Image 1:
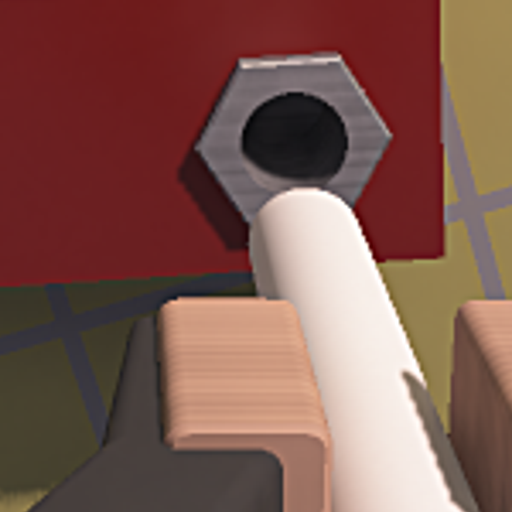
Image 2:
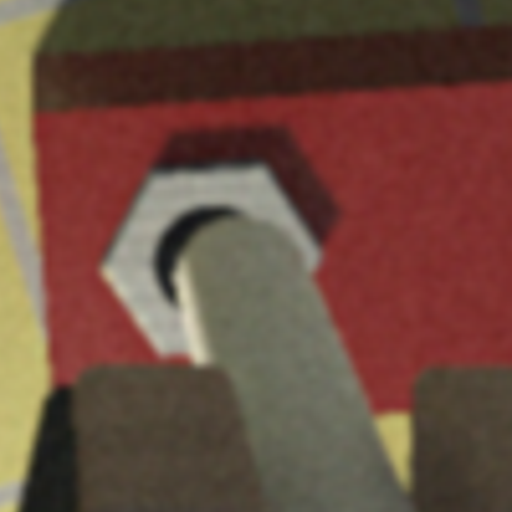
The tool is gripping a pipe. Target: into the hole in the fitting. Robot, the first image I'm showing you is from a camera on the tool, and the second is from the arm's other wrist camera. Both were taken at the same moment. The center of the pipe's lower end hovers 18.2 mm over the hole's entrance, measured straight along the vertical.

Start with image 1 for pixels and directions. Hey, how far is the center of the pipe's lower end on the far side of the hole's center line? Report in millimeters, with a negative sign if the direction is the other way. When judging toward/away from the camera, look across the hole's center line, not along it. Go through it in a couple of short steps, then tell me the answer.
Image 1: tip at [304, 242], hole at [294, 144]
Image 2: tip at [241, 277], hole at [212, 262]
Let g be the gap along the axis, d the offset away from image 1's camera, and s the offset to the right in image 1
s ≈ -2.2 mm
In image 1 it looks 9.6 mm out along the axis: 0.3 g + 0.95 d + 0.02 s = 9.6
In image 2 it looks 2.0 mm out along the axis: 0.34 g - 0.94 d + 0.04 s = 2.0
Solving: g = 18.3 mm, d = 4.4 mm
So: +4.4
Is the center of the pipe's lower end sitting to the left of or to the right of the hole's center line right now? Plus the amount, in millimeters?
2.2 mm left
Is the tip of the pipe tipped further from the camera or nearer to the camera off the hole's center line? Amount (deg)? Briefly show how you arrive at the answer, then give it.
If it were straight, the pipe would be seen about 21° from end-on
It's seen about 21° from end-on
Its back end leans 21 - 21 = 0°
So: 0°
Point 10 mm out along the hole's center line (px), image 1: [303, 171]
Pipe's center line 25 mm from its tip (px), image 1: [336, 342]
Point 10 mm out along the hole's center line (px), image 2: [223, 297]
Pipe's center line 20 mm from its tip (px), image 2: [269, 363]
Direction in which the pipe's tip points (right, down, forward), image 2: [-0.01, -0.24, 0.97]
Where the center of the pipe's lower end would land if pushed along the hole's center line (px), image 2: [221, 215]
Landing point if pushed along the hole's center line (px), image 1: [286, 185]
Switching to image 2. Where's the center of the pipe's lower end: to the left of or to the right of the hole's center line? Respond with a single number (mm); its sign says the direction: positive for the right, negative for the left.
+2.1
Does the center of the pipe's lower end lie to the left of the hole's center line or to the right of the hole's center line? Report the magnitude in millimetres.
2.1 mm right
